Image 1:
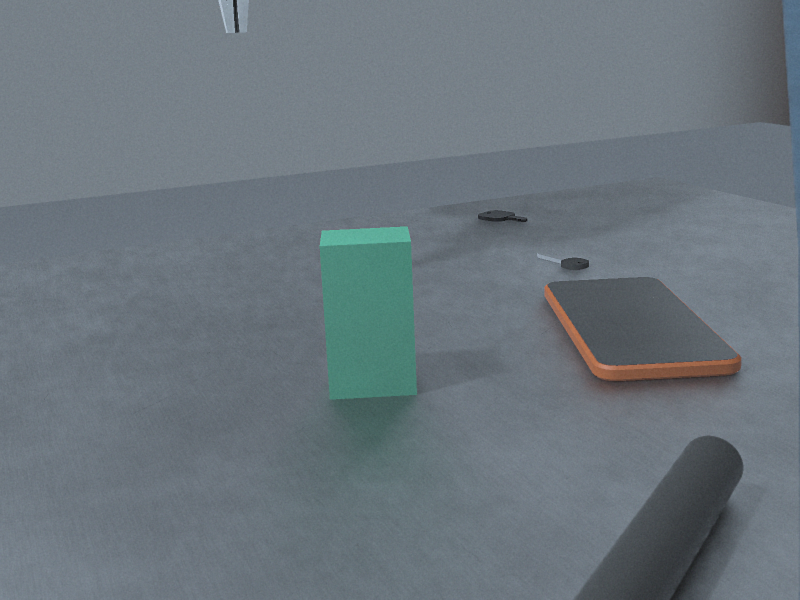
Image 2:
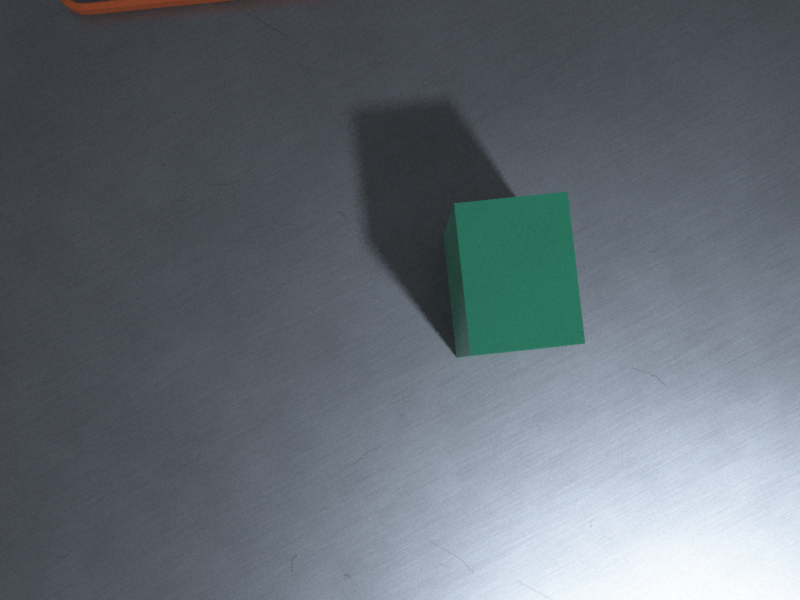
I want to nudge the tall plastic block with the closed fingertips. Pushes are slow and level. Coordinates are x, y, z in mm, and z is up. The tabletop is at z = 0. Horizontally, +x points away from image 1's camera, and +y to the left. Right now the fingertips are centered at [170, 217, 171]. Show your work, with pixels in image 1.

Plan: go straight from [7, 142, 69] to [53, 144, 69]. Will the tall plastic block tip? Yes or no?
Center of mass: [369, 312]
Path: [366, 272] to [365, 247]
The push is 69 mm up, and the edge of the base is 16 mm past the center of mass.
Tipping takes table friction over about 0.2, and most tables have more.
Answer: Yes
